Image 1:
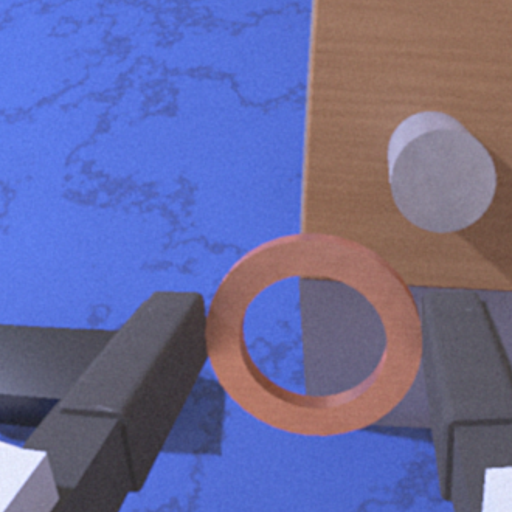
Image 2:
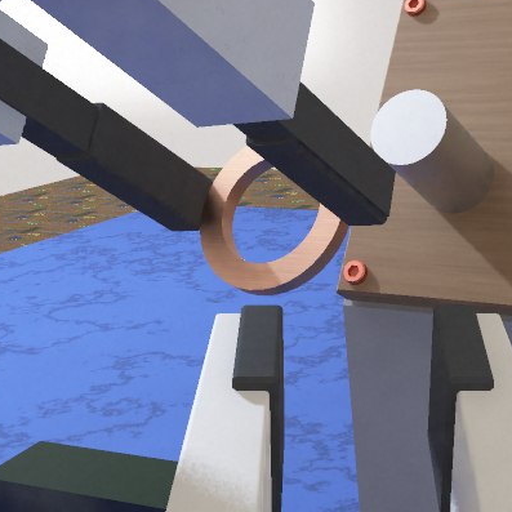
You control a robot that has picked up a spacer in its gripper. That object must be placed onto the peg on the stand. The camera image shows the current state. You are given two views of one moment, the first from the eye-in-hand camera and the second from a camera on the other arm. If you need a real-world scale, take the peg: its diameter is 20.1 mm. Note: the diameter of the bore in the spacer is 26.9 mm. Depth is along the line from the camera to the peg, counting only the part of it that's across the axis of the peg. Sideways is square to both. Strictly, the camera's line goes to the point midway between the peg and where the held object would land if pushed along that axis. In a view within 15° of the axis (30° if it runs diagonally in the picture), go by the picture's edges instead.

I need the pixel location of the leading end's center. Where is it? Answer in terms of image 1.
(314, 334)
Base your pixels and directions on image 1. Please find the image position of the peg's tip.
(443, 181)
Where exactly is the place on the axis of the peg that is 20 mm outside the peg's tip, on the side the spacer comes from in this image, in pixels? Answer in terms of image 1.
(455, 207)
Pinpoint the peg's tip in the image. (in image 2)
(407, 126)
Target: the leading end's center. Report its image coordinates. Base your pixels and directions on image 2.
(280, 215)
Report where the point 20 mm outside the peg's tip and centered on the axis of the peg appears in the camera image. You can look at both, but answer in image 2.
(371, 88)
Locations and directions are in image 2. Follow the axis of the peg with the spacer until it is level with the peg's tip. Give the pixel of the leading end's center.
(303, 231)
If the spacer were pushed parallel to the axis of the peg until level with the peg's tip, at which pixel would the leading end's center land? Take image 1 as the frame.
(319, 311)
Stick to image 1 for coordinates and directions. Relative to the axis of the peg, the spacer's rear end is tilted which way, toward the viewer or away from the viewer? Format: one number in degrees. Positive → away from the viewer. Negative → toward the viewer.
0.1
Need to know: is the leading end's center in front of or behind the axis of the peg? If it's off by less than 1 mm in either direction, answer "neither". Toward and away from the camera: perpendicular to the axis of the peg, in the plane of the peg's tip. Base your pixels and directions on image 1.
Behind
